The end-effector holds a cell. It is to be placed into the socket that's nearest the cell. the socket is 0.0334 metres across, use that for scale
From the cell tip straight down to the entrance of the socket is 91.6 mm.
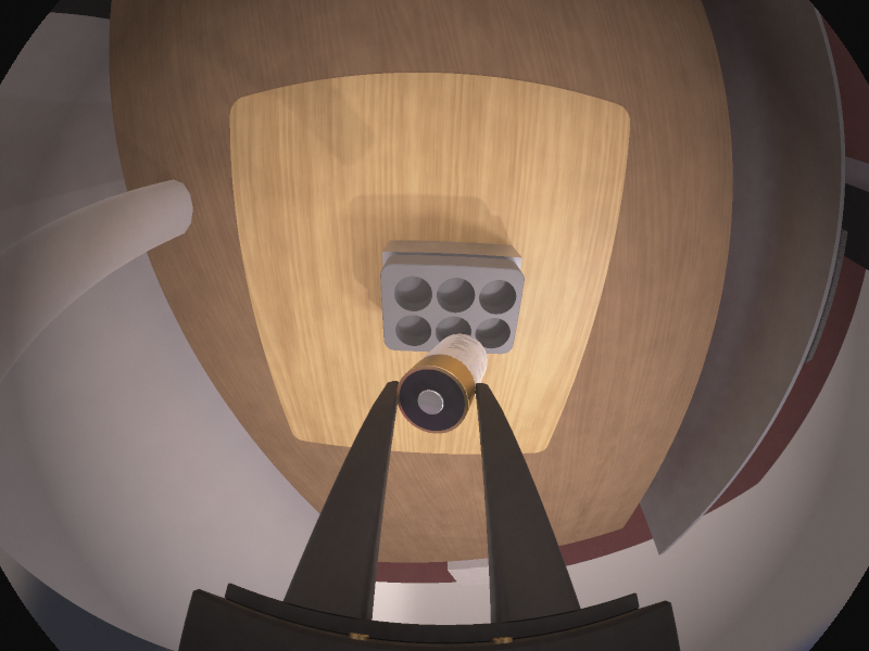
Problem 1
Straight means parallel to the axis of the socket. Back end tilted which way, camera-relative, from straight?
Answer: Toward the camera.

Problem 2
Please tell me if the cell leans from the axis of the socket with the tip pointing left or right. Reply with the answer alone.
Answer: right

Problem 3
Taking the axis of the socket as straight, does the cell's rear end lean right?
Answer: no

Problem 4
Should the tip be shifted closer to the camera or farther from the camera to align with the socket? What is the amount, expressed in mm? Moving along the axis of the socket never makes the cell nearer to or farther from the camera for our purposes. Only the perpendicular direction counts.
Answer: closer, 1.9 mm

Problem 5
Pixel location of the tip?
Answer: [460, 359]

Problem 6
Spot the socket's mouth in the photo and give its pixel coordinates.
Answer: [455, 295]

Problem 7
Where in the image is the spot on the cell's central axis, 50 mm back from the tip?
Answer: [438, 391]

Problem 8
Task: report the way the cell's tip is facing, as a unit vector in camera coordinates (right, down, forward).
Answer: [0.29, -0.19, 0.94]

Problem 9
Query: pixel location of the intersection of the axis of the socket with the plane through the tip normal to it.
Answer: [461, 357]

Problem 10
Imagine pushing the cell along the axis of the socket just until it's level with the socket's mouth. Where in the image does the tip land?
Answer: [455, 297]
